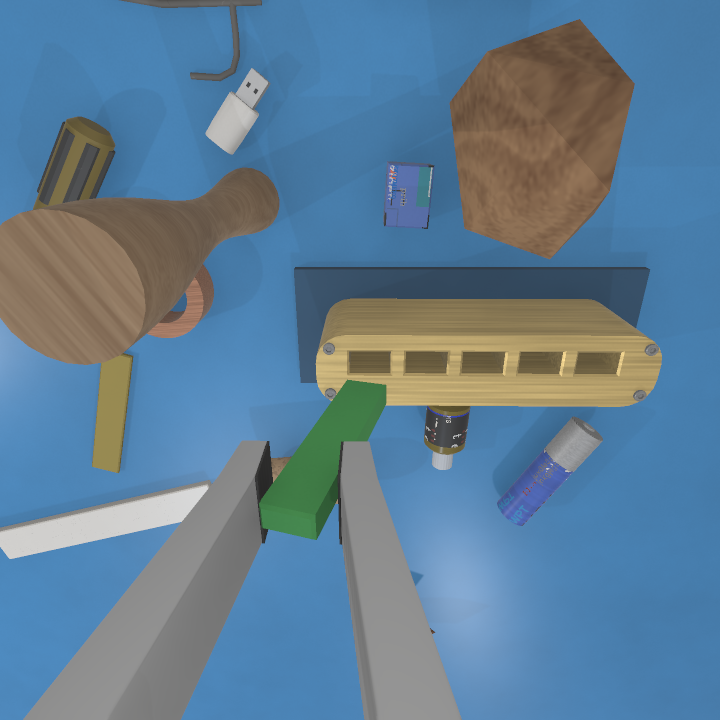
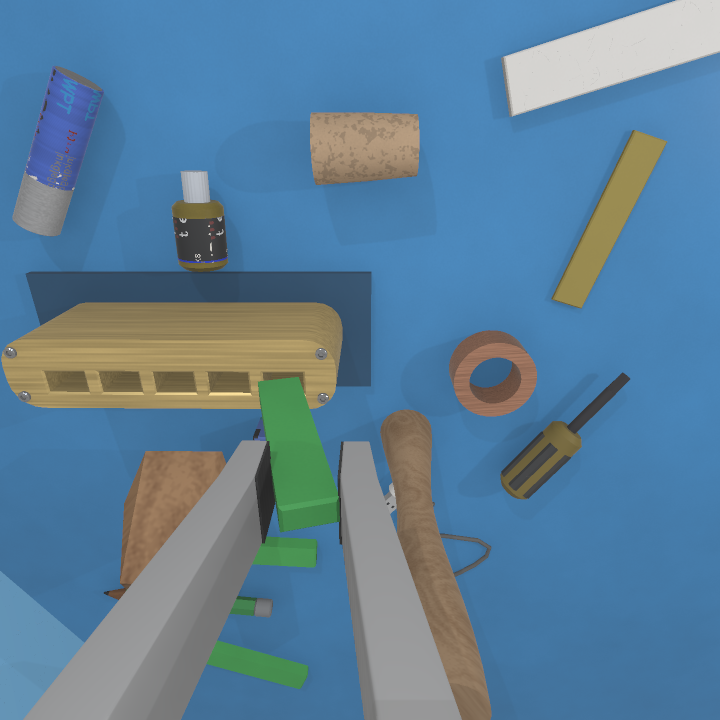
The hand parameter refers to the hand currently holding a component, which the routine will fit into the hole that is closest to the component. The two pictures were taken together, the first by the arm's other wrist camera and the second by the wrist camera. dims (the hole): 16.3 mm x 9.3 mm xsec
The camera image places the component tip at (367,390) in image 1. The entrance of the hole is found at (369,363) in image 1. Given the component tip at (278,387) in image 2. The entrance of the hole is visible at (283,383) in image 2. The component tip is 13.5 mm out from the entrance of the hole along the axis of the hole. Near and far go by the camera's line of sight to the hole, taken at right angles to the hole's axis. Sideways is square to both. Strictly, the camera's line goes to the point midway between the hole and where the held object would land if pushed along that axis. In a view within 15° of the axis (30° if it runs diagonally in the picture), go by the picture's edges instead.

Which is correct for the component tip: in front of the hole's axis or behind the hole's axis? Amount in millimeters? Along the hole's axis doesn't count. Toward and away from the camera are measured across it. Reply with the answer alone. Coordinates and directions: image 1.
5.2 mm behind
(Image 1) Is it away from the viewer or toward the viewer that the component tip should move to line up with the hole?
Toward
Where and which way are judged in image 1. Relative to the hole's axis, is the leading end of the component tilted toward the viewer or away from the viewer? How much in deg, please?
0.8° toward
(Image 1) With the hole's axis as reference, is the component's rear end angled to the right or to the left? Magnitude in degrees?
15.7° left
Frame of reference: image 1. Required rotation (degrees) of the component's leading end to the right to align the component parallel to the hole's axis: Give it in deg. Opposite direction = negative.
-15.7
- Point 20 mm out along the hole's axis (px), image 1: (369,386)
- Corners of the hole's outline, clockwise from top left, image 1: (349,352), (390,352), (390,373), (349,373)
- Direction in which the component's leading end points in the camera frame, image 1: [0.29, -0.41, 0.86]
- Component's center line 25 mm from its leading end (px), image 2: (286,420)
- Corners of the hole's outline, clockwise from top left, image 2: (262,373), (302,373), (304,394), (264,393)
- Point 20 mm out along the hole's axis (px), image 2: (274,408)
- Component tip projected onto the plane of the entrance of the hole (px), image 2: (284,372)
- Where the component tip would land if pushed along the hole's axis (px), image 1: (367,375)
